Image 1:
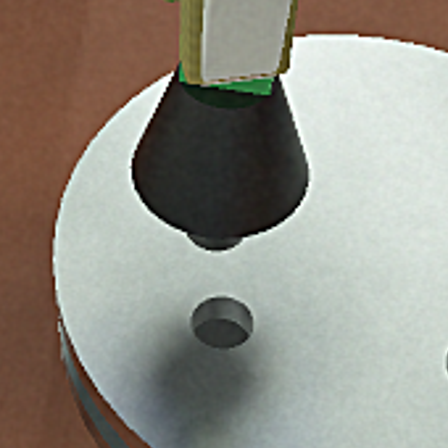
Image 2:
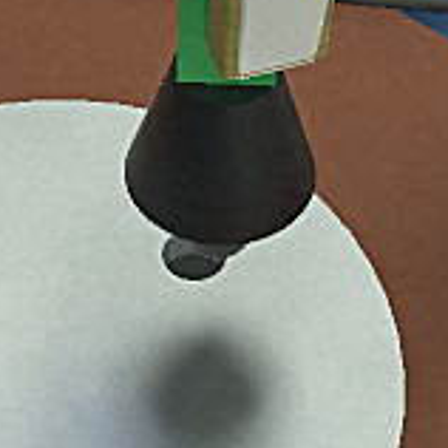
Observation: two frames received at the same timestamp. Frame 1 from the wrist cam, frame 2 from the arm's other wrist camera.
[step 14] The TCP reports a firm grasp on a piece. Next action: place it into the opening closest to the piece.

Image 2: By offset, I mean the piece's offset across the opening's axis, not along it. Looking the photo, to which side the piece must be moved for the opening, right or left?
Left
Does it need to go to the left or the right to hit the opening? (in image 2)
left
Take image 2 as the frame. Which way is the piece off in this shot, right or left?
It's off to the right.
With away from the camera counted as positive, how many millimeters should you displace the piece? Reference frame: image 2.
7 mm
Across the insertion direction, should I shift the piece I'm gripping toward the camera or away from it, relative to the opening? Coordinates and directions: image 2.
I should shift it away from the camera.
